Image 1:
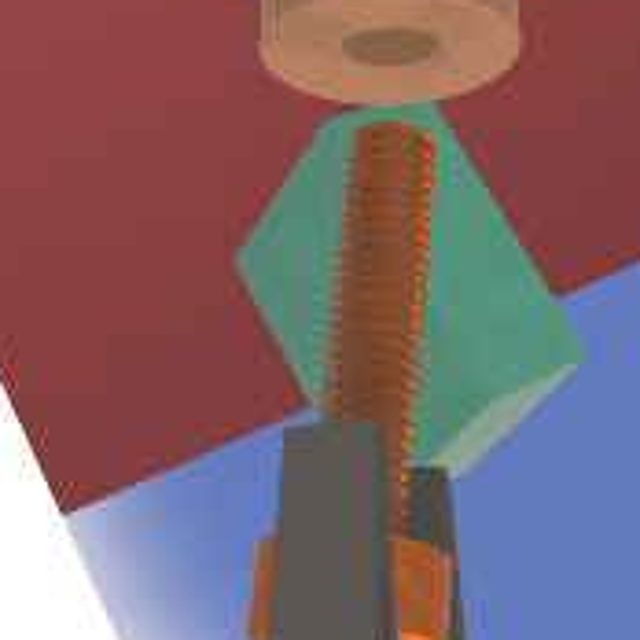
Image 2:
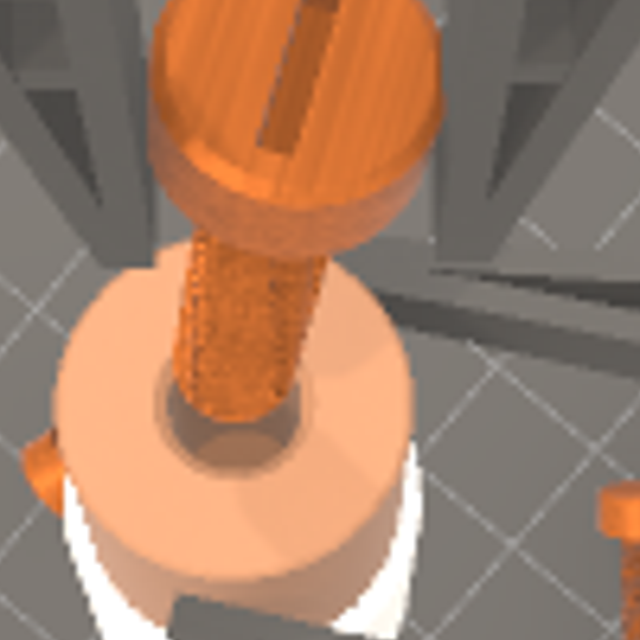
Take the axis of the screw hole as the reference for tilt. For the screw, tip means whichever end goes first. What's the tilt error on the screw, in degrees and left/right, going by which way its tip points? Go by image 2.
6.3° left
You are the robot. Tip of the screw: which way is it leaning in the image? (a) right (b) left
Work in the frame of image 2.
b
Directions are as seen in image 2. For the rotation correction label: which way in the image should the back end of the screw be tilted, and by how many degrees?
Left, 6.3°
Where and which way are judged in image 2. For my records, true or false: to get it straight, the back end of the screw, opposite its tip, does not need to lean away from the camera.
True
